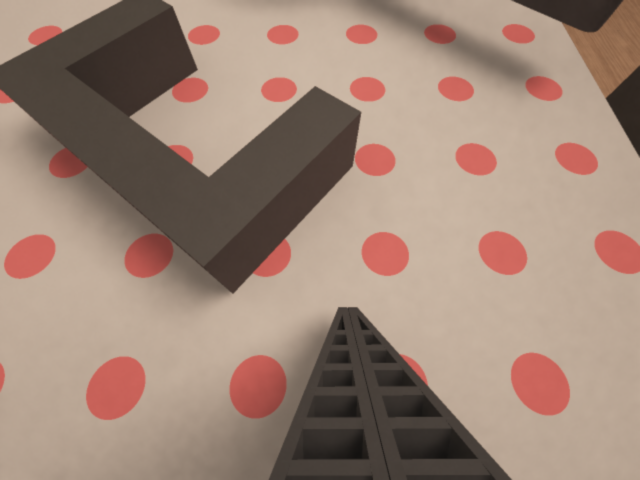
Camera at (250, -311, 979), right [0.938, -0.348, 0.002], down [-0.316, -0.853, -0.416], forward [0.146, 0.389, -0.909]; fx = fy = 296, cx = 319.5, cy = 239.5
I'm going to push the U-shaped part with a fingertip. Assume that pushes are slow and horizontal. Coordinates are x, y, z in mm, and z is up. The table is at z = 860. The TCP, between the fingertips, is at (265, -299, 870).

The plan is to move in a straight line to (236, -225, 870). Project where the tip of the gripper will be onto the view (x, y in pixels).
(222, 187)

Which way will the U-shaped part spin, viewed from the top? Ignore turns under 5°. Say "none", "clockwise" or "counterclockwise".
none
